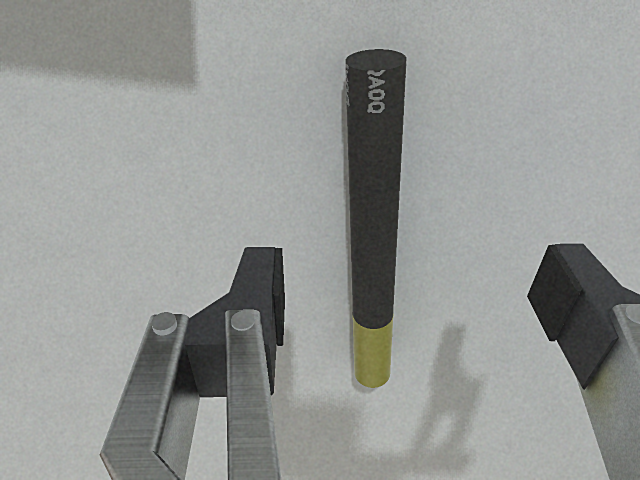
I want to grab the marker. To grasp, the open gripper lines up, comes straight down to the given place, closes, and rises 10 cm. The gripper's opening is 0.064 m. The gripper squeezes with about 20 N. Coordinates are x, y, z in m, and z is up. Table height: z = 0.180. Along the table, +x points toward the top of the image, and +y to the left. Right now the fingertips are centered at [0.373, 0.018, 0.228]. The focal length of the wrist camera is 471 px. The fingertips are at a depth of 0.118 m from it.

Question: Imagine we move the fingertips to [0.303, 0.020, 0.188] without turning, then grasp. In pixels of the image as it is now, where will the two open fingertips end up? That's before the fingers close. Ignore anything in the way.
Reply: [290, 331] and [445, 328]

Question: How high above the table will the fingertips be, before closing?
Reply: 0.008 m

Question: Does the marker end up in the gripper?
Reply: Yes
